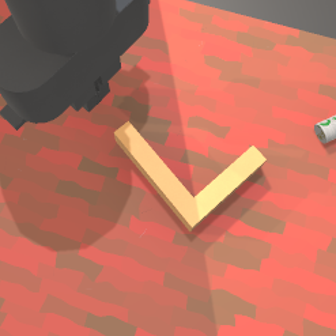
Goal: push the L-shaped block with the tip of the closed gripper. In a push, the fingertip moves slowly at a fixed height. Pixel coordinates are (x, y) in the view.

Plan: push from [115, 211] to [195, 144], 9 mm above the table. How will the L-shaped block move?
It slides, and turns clockwise by about 35° (seen from above).
